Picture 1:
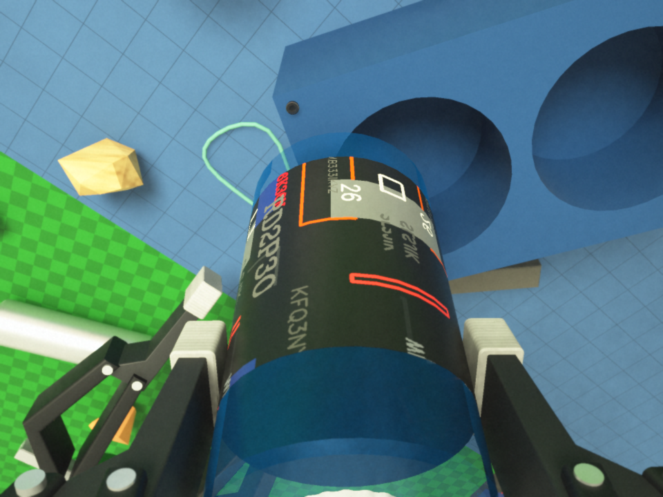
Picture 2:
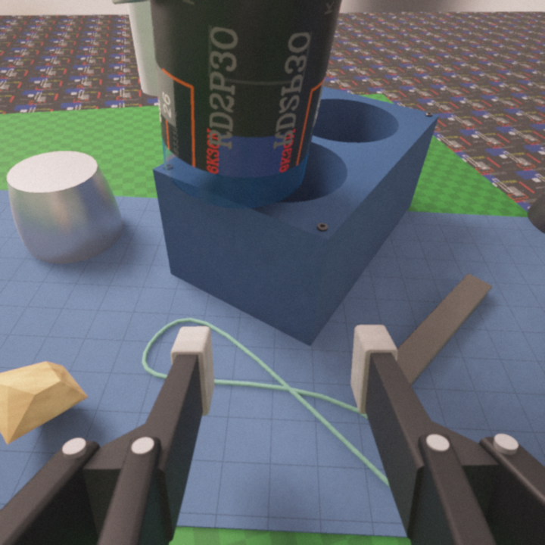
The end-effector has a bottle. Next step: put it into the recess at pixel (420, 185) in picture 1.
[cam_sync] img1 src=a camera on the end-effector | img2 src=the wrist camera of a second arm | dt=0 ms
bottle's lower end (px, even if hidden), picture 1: [340, 205]
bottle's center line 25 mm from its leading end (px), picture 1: [341, 251]
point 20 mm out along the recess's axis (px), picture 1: [428, 212]
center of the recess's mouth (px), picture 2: [280, 165]
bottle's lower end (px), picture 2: [235, 166]
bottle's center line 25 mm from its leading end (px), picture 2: [238, 114]
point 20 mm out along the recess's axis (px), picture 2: [282, 127]
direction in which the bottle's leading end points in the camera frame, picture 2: [-0.12, 0.66, 0.74]
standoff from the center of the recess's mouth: 10 mm
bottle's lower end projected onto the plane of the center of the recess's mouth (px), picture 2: [235, 186]
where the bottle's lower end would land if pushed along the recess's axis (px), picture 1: [340, 192]
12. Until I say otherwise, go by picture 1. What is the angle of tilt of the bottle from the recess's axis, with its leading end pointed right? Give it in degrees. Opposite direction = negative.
2
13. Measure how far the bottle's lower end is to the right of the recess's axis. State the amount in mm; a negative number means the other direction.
-30
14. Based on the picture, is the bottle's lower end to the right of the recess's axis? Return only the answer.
no
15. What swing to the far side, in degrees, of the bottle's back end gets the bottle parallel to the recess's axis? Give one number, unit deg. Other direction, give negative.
-8
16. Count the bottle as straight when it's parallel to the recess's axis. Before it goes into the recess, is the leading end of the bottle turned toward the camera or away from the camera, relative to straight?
toward
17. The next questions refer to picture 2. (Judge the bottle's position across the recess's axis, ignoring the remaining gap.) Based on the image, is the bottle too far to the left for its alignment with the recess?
Yes
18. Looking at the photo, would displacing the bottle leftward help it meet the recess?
No
